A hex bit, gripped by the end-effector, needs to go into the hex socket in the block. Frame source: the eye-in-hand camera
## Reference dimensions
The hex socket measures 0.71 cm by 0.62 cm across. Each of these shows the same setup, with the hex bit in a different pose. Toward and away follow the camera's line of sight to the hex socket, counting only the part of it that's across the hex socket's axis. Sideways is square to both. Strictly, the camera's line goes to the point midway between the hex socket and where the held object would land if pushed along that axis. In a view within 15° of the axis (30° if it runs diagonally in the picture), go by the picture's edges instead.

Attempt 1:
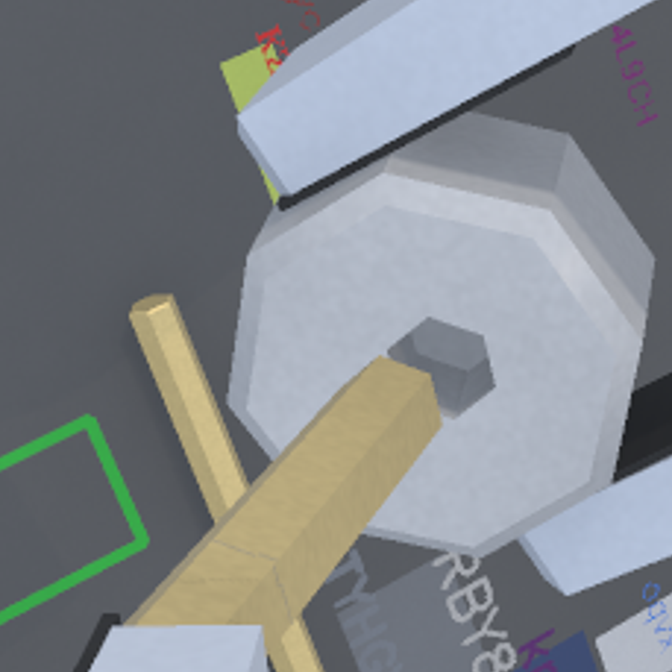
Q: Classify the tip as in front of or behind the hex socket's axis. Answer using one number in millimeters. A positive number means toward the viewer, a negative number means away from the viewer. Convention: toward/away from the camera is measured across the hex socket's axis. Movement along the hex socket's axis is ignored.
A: 1.1
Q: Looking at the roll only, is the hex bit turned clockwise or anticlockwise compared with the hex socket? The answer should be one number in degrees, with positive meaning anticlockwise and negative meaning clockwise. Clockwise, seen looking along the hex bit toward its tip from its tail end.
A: 1
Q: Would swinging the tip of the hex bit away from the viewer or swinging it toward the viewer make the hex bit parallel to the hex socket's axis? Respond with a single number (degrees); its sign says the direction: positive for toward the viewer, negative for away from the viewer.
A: 4
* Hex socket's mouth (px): (441, 368)
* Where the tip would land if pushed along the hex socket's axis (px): (414, 343)
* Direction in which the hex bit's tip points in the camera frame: [0.07, -0.38, 0.92]

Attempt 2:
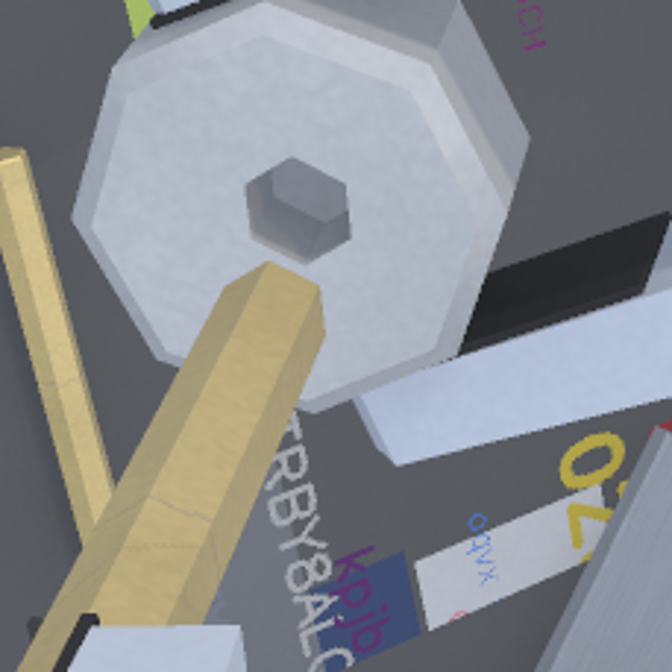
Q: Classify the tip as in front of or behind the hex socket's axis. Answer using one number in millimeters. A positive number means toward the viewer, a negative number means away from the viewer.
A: -2.0
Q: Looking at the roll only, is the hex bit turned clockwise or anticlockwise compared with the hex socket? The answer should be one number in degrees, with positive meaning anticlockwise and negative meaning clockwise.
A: 0
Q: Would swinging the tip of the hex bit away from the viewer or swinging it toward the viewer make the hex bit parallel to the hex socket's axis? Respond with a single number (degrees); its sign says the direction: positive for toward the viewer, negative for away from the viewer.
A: 0
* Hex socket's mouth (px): (298, 211)
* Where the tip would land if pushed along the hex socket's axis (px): (305, 248)
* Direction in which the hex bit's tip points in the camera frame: [-0.03, -0.48, 0.88]

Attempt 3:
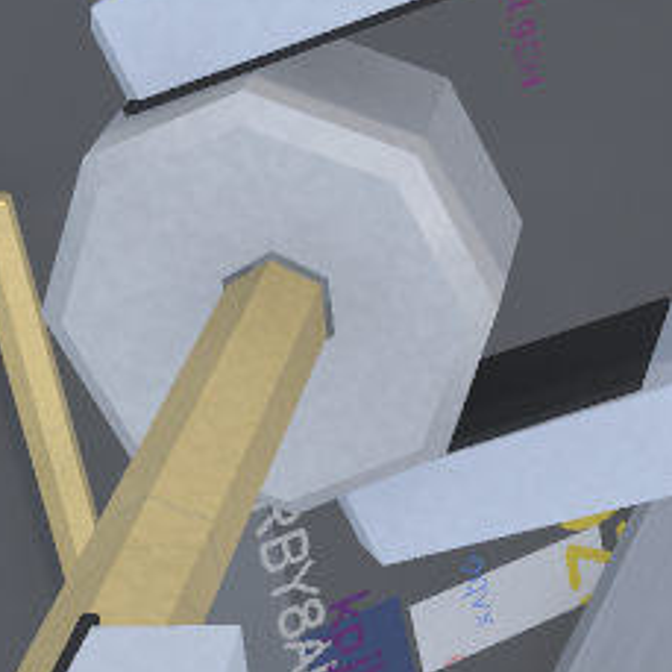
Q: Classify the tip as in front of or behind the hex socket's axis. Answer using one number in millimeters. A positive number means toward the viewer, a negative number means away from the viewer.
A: 0.0
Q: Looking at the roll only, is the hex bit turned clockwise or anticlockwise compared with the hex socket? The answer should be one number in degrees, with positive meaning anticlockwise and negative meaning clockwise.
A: 0
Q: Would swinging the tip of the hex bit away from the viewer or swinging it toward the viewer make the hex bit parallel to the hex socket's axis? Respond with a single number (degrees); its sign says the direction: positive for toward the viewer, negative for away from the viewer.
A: 0
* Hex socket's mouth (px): (278, 307)
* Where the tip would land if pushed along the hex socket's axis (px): (278, 307)
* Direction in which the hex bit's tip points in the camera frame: [-0.03, -0.48, 0.88]

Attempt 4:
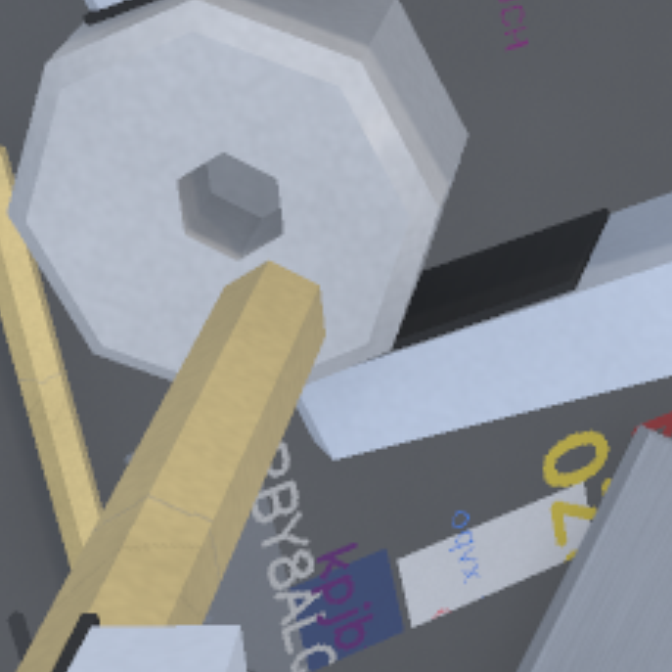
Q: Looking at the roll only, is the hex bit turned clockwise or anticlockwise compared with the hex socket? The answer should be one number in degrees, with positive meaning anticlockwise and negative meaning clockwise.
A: 0
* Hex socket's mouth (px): (230, 207)
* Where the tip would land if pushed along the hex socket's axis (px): (311, 240)
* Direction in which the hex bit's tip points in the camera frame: [-0.03, -0.48, 0.88]

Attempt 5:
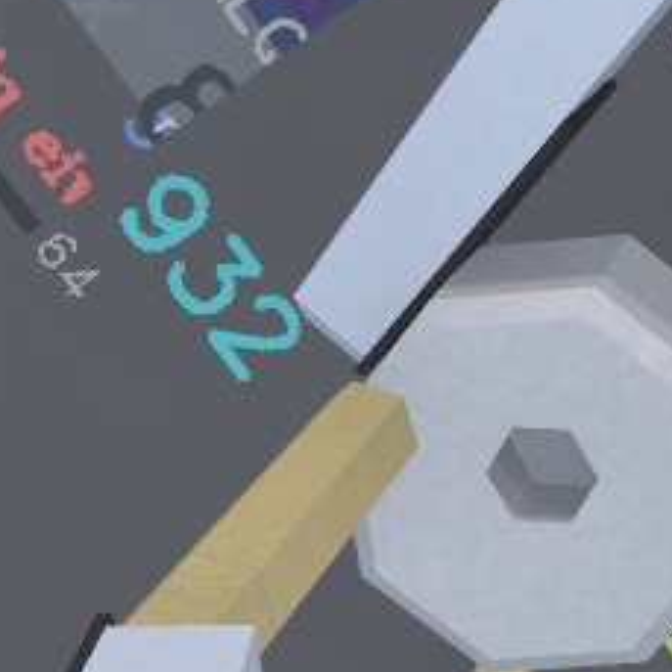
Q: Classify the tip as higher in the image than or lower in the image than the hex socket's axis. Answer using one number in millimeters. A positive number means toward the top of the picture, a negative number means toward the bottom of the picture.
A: 4.8
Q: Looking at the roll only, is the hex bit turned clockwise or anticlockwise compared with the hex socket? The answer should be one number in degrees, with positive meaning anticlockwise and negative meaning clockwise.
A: -15
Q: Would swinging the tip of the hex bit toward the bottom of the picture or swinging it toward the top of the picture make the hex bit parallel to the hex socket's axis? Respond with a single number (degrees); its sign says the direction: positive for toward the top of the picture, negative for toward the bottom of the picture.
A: 0
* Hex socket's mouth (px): (542, 475)
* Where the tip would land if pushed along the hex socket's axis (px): (392, 399)
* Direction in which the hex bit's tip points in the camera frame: [0.05, -0.35, 0.94]

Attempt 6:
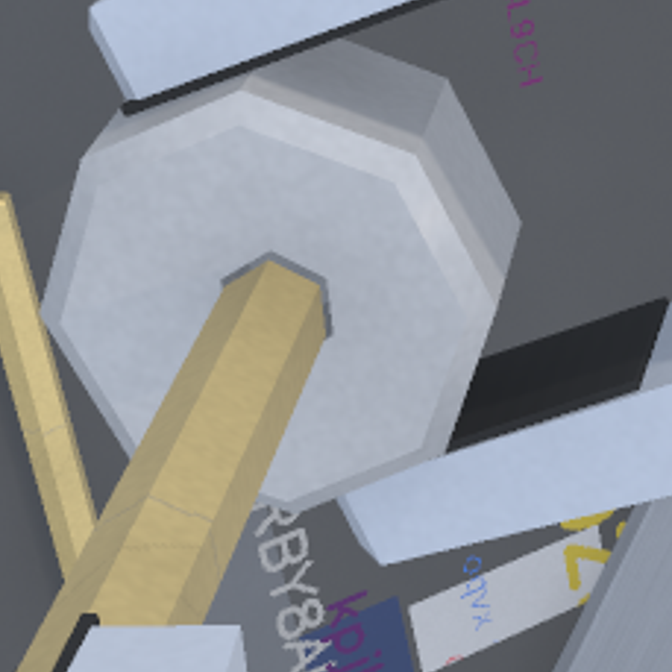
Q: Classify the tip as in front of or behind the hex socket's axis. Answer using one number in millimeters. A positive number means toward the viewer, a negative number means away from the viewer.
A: 0.0
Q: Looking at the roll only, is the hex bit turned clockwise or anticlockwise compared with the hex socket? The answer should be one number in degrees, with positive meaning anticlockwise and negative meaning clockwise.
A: 0
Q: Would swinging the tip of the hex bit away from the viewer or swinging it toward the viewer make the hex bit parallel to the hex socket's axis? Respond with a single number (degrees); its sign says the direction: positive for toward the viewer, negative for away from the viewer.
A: 0
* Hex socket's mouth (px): (277, 307)
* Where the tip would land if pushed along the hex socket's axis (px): (277, 307)
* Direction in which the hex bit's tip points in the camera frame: [-0.03, -0.48, 0.88]

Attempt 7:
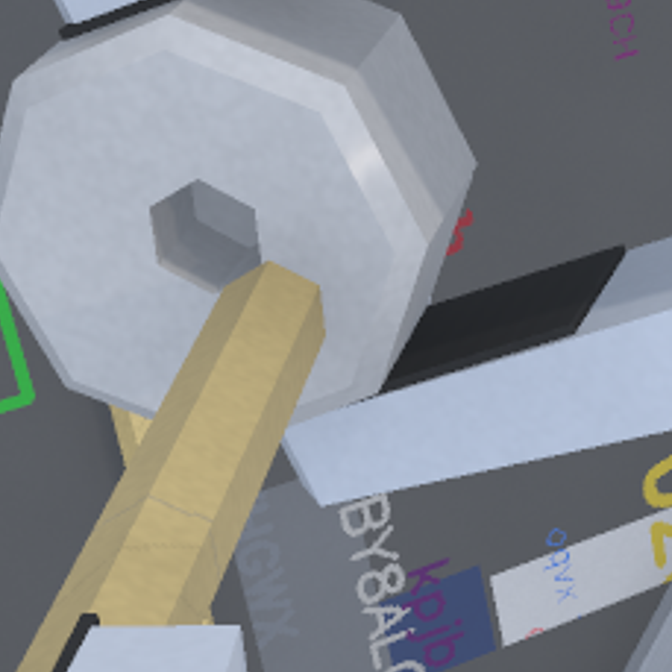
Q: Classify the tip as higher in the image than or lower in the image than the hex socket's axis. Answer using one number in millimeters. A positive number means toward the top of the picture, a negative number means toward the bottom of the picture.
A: -4.2
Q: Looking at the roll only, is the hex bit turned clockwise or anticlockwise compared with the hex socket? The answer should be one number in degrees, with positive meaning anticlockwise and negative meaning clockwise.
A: 0
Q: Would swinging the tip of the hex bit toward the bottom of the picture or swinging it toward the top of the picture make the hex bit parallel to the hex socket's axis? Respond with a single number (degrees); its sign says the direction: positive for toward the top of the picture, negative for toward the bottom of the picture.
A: 0
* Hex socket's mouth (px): (205, 237)
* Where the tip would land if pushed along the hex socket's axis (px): (278, 306)
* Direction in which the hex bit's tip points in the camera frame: [-0.03, -0.48, 0.88]
